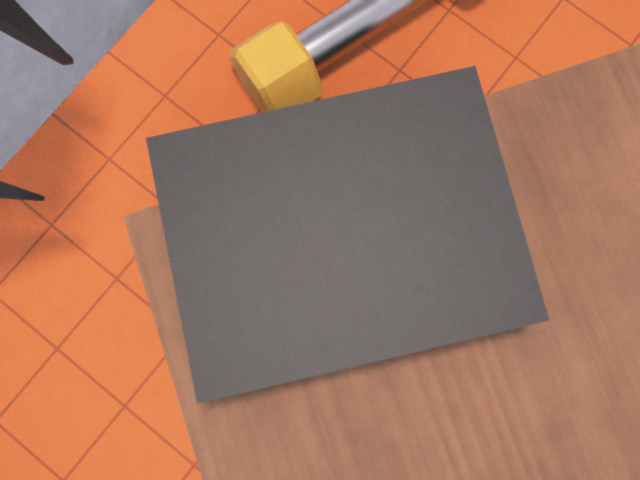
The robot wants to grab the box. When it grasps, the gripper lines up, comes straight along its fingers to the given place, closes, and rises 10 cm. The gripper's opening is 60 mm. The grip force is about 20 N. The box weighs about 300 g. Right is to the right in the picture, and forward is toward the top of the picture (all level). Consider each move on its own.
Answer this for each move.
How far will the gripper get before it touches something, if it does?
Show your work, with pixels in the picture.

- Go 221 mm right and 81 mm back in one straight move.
Path of the gripper's tip: (54, 129) to (579, 318)
Height above the table: 97 mm to 97 mm
Nothing is in the way.
Answer: All the way

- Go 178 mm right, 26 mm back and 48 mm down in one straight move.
Path of the gripper's tip: (54, 129) to (447, 212)
Height above the table: 97 mm to 49 mm
After 167 mm, a finger hits the box at (399, 264).
Answer: About 167 mm

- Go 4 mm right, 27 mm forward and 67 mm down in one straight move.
Path of the gripper's tip: (54, 129) to (116, 124)
Height above the table: 97 mm to 30 mm
Nothing is in the way.
Answer: All the way

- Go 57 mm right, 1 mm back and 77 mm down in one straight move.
Path of the gripper's tip: (54, 129) to (215, 179)
Height above the table: 97 mm to 20 mm
After 64 mm, a finger hits the box at (164, 222).
Answer: About 64 mm
